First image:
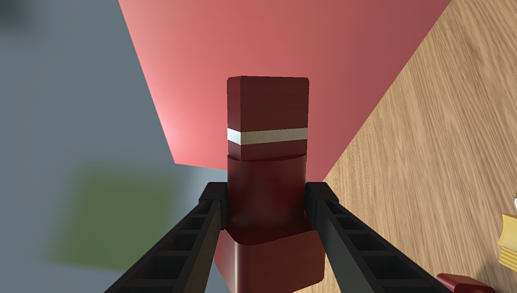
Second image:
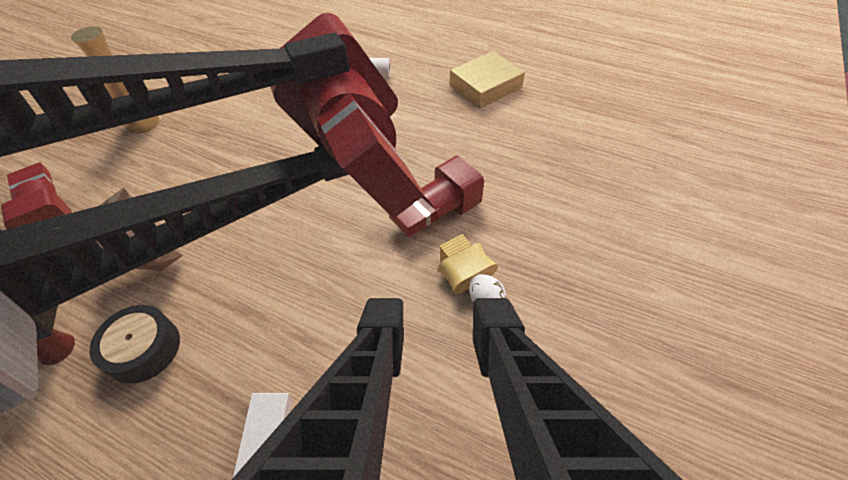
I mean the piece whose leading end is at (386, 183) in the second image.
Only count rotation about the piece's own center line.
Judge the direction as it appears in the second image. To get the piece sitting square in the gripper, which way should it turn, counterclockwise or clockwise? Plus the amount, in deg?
clockwise, 26 degrees
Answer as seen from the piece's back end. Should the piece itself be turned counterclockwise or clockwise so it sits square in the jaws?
counterclockwise
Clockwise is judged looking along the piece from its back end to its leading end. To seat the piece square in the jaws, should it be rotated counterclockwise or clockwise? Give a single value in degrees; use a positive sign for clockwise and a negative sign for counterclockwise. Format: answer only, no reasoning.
-26
